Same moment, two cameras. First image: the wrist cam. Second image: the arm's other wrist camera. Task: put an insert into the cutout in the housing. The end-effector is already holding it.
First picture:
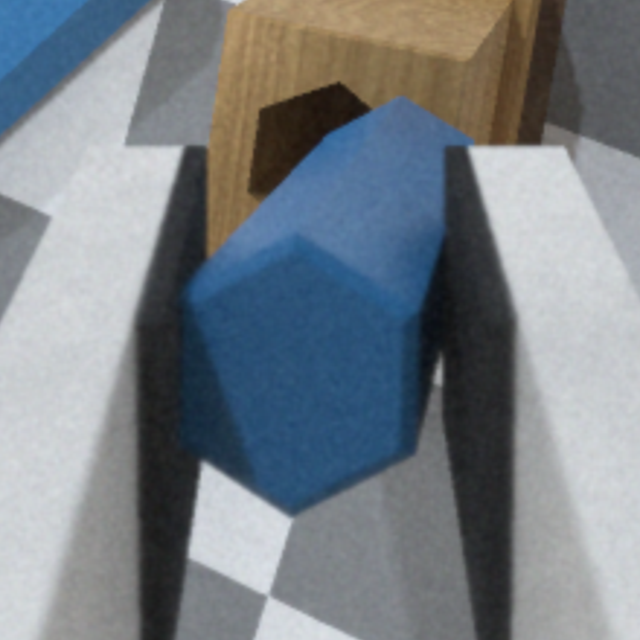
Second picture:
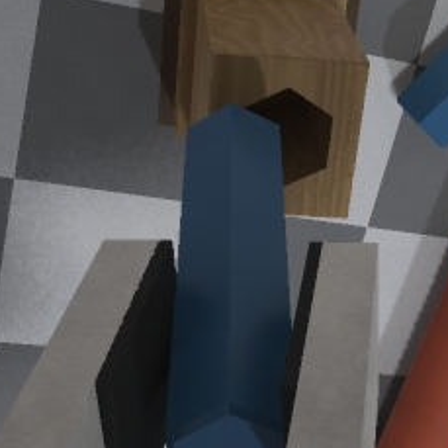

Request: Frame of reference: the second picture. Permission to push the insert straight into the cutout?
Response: Not yet. Tilt the insert's tail end 6 deg right and 5 deg toward the camera, pivoting on its tip. Roll it 9 deg clockwise, as seen from its tail end. Shift the insert 7.0 mm right and 1.4 mm away from the camera. Then slide it straight in.
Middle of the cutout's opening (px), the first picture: [326, 165]
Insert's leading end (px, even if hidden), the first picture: [400, 178]
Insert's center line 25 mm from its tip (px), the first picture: [371, 232]
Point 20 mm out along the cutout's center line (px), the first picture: [271, 229]
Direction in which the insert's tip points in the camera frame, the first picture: [0.13, -0.01, 0.99]
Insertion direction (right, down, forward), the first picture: [0.22, -0.11, 0.97]
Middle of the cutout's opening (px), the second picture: [283, 139]
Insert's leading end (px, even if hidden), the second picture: [235, 147]
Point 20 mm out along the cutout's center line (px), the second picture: [300, 197]
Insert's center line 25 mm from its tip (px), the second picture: [234, 244]
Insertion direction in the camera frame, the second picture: [-0.18, -0.53, 0.83]
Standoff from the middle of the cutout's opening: 2.2 mm
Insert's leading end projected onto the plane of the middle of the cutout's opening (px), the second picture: [233, 142]
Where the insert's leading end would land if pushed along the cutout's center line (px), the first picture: [404, 172]

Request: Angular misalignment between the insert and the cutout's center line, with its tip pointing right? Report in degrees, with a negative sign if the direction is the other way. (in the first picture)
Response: -5

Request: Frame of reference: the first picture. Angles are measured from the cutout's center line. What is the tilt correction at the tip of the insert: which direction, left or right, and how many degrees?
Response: Right, 5°

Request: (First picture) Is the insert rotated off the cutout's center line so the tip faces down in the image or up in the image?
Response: Down

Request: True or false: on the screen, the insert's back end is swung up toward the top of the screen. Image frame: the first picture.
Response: True
